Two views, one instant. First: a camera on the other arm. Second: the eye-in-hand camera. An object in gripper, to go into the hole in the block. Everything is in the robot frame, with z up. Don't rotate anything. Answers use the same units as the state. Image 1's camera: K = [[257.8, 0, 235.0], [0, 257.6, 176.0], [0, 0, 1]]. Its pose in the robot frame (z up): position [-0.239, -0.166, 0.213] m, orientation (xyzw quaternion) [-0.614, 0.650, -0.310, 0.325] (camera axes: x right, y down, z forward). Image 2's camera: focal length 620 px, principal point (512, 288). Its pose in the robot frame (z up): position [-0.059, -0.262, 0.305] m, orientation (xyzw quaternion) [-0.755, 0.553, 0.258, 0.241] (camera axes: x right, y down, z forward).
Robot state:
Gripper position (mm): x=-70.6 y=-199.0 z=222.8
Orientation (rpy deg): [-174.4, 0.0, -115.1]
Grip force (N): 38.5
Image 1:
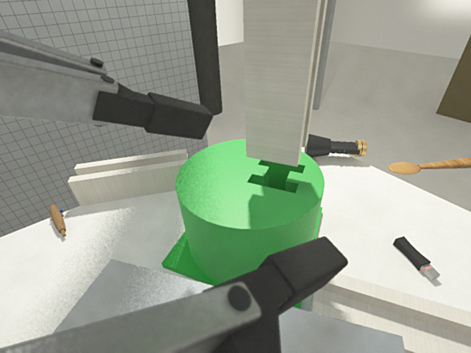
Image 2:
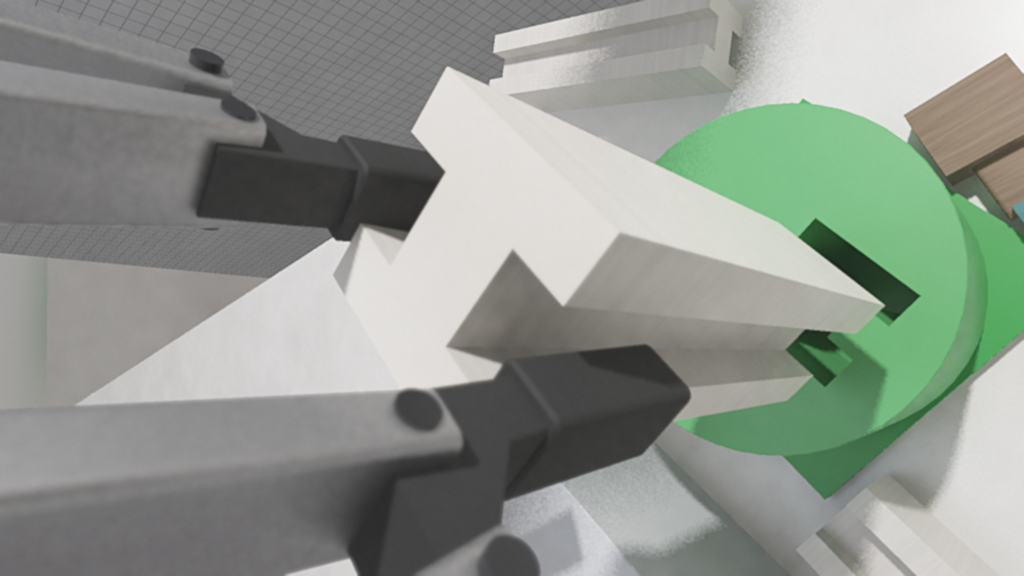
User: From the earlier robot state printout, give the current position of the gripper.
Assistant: x=-70.6 y=-199.0 z=222.8

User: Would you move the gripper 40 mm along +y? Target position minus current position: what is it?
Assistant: x=0.0 y=40.0 z=0.0
